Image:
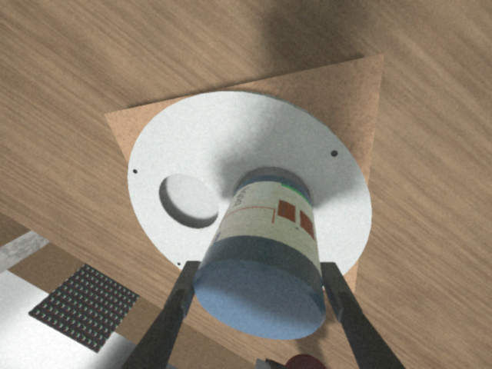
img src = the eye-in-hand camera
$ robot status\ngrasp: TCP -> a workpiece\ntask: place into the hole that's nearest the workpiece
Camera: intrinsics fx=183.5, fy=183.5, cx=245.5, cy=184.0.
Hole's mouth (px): (271, 202)
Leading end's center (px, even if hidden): (271, 208)
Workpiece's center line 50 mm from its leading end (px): (261, 265)
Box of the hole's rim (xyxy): [234, 167, 310, 231]
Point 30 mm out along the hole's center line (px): (266, 226)
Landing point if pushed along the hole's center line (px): (272, 201)
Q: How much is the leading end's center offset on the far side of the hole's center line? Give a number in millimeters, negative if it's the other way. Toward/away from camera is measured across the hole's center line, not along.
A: -1.1
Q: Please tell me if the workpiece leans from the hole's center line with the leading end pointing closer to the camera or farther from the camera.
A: Closer
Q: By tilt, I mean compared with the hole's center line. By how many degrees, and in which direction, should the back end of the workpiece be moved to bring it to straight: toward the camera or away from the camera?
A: 3°, toward the camera
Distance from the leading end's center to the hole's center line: 1.6 mm
